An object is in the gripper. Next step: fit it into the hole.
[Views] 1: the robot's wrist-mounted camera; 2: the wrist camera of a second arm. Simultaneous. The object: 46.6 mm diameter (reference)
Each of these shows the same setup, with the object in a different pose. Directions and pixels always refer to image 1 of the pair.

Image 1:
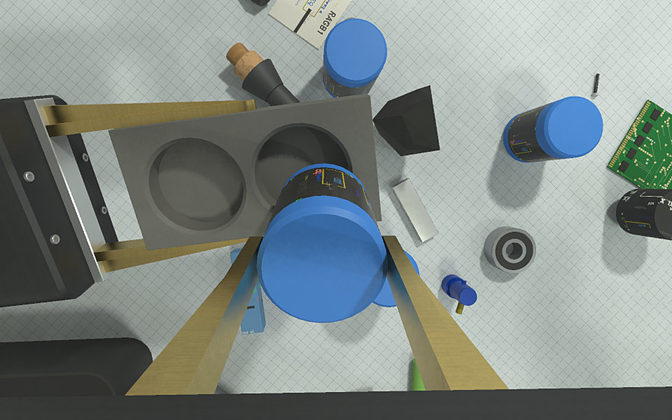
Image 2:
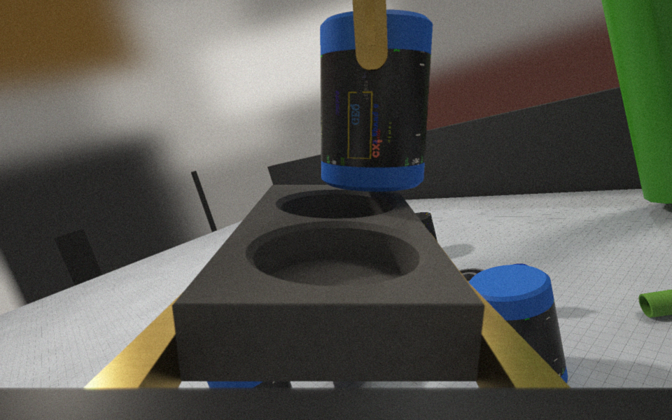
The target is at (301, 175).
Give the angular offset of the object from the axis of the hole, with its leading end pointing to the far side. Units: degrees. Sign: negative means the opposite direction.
0
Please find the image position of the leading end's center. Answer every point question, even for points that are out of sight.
(323, 206)

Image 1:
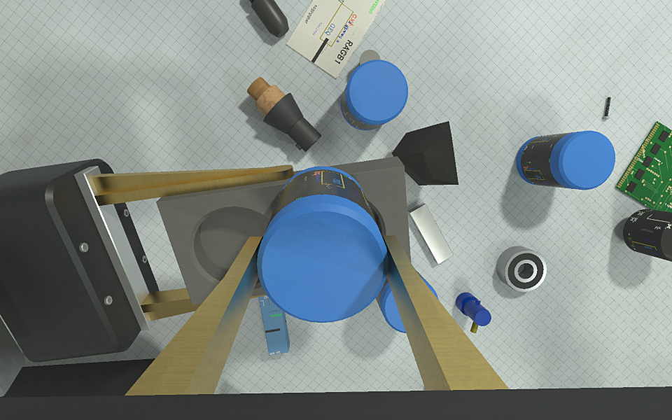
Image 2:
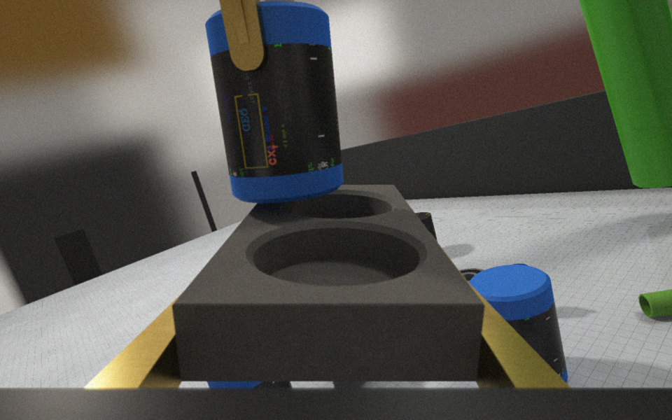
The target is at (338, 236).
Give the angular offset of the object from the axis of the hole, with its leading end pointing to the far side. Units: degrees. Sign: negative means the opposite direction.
+5
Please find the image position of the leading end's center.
(322, 209)

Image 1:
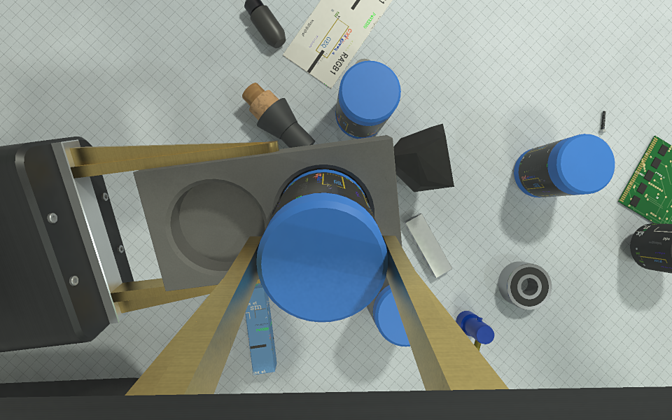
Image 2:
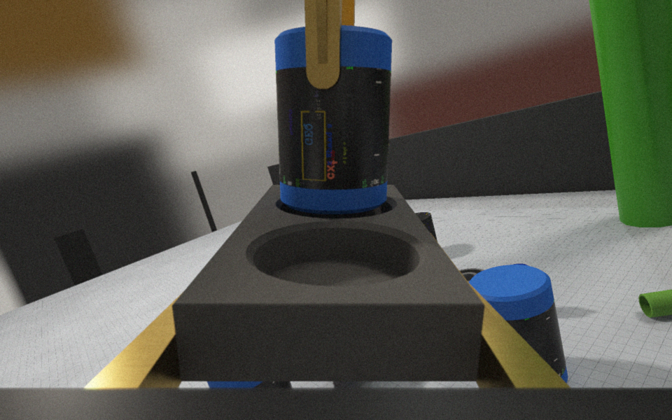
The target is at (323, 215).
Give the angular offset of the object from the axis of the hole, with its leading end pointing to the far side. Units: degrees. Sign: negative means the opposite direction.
0
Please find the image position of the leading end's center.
(323, 213)
